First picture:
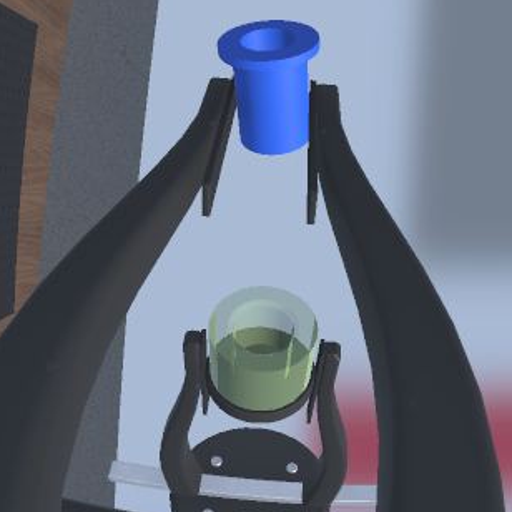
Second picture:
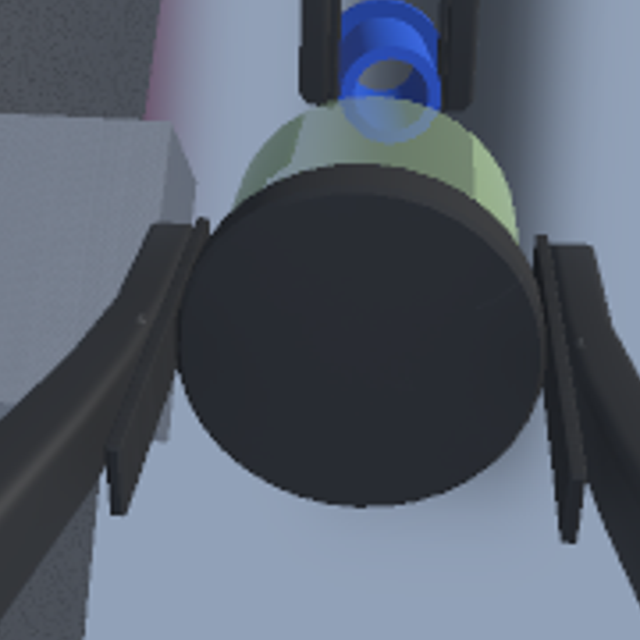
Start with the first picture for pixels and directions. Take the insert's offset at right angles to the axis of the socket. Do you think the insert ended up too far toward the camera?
No

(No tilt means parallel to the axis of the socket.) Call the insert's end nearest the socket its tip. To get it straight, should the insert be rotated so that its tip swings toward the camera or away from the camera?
Away from the camera

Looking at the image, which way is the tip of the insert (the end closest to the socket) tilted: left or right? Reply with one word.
right
